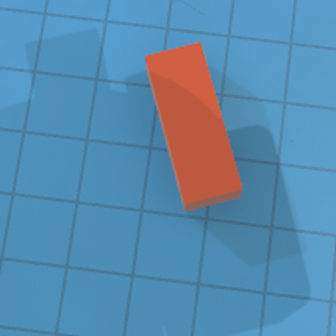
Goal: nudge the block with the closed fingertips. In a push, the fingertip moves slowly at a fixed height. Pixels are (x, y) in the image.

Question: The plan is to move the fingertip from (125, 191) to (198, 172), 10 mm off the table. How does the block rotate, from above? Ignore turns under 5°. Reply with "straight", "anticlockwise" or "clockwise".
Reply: anticlockwise

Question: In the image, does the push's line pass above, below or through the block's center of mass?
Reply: Below it

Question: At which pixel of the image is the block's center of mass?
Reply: (192, 127)

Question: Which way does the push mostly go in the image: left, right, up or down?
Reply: right
